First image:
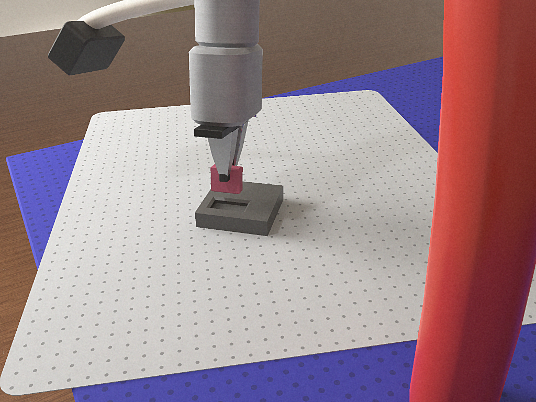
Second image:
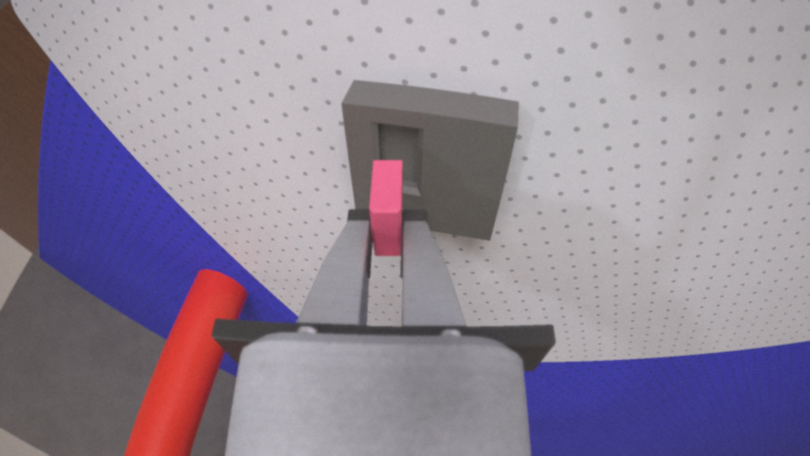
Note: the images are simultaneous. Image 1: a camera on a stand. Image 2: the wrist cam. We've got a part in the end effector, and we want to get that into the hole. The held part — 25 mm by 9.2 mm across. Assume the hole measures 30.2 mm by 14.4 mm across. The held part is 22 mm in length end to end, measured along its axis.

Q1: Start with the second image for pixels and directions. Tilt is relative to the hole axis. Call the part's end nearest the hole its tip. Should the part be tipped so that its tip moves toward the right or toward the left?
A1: Its tip should move toward the right.
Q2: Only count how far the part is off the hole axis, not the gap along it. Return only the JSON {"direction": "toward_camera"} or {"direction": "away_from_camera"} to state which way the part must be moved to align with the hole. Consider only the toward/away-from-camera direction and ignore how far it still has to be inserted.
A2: {"direction": "away_from_camera"}
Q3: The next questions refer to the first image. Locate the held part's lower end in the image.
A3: (226, 191)
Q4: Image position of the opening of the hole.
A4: (228, 204)
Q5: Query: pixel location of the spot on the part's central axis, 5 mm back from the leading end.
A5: (226, 185)
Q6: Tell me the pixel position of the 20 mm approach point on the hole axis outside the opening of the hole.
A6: (227, 183)
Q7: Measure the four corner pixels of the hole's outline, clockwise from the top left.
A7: (214, 197), (248, 201), (243, 210), (209, 206)
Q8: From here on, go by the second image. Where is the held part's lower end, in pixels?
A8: (389, 184)
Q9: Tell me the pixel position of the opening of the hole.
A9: (397, 161)
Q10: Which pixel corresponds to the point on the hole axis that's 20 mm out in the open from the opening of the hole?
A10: (384, 202)
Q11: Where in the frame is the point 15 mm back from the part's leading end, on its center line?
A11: (387, 218)
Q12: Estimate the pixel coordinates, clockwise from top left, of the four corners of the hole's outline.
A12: (376, 127), (417, 132), (416, 191), (380, 186)
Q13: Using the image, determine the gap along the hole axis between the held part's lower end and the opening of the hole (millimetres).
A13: 12.6
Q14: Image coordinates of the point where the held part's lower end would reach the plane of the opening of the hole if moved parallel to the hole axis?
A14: (397, 159)
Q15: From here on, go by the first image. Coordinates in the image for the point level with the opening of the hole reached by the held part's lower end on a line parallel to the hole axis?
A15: (227, 204)
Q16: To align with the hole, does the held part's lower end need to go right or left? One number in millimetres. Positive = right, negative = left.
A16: +0.8
